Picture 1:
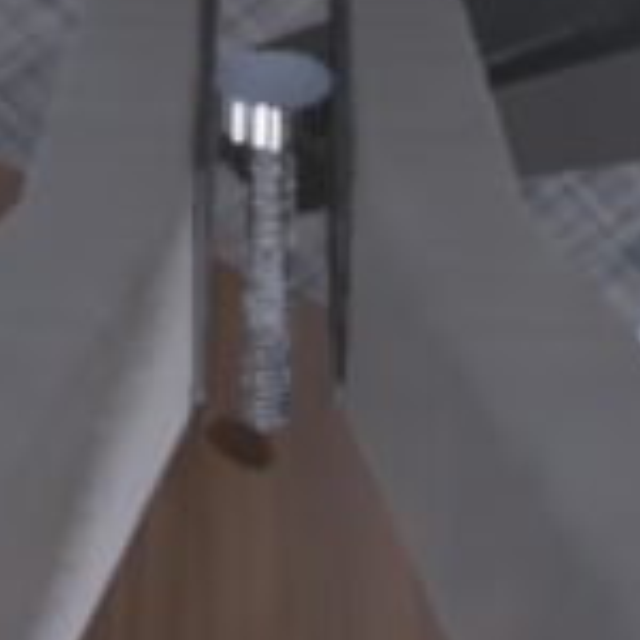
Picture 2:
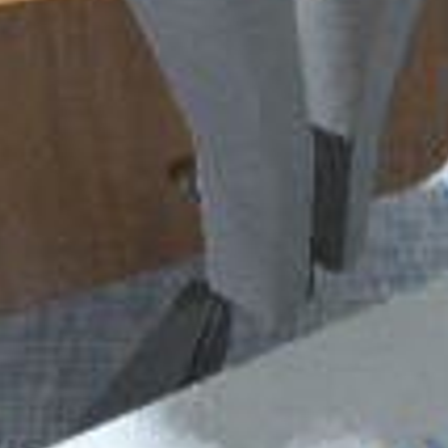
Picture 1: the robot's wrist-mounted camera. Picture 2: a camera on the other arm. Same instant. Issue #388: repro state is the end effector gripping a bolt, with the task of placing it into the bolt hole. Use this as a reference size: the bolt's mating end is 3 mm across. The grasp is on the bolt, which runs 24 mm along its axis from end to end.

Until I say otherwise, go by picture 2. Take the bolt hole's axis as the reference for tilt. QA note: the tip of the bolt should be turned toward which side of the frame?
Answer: Right
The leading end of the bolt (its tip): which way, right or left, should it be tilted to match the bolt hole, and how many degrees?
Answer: Right, 23°
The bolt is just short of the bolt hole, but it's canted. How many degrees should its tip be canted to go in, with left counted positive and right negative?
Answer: -23°
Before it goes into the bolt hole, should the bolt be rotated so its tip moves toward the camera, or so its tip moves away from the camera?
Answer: It should be rotated so its tip moves away from the camera.
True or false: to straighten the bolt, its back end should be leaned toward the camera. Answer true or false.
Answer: true
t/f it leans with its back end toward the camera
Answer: false
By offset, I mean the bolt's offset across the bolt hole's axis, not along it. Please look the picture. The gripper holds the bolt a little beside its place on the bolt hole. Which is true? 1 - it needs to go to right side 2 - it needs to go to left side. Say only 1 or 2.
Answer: 1
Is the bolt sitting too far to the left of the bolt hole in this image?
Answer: Yes
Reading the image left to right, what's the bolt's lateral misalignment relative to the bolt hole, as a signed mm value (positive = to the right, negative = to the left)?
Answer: -0.8 mm
